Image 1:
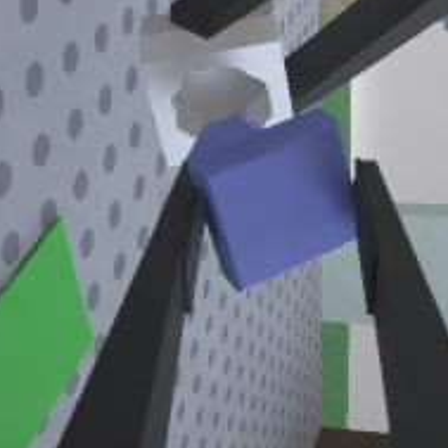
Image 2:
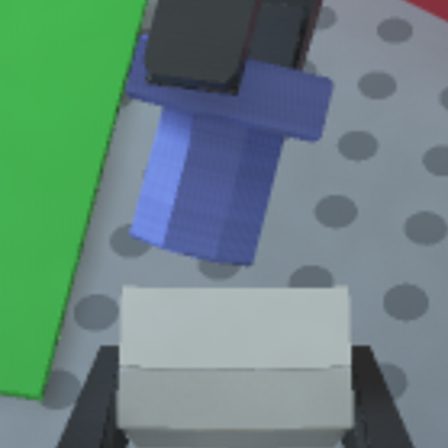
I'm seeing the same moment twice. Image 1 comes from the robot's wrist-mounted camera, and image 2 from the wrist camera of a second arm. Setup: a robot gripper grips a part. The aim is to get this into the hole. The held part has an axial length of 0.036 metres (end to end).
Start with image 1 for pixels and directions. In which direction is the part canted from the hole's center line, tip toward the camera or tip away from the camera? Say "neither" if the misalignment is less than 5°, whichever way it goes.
Away
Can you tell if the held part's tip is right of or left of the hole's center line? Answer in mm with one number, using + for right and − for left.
0.3
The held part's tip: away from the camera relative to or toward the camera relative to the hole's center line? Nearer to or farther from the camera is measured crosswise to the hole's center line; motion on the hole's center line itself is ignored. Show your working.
Image 1: tip at (229, 155), hole at (221, 107)
Image 2: tip at (191, 250), hole at (235, 310)
Let g be the gap along the axis, d the offset away from image 1's camera, and s the offset to the right in image 1
s ≈ 0.3 mm
In image 1 it looks 13.1 mm out along the axis: 0.61 g + 0.79 d = 13.1
In image 2 it looks 11.1 mm out along the axis: 0.98 g - 0.01 d + 0.2 s = 11.1
Solving: g = 11.3 mm, d = 7.8 mm
Final answer: Away
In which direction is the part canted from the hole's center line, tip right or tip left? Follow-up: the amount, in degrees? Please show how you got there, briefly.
Tip at (229, 155)
30 mm back along its center line: (278, 200)
If it were straight, that would be at (240, 236)
The difference has a component of 42.5 px right
At about 4.36 px/mm, that's 42.5 / 4.36 = 9.7 mm
Its tail end leans asin(9.7 / 30) = 19° that way, so its tip points left
Final answer: Left, 19°
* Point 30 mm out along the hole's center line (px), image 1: (231, 181)
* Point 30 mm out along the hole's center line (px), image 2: (235, 154)
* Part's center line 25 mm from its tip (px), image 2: (225, 119)
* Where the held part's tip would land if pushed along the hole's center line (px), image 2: (191, 310)
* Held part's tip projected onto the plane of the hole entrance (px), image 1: (225, 129)
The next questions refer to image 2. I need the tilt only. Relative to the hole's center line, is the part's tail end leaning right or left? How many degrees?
Right, 14°
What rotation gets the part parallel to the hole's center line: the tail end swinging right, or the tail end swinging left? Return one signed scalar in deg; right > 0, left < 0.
-14
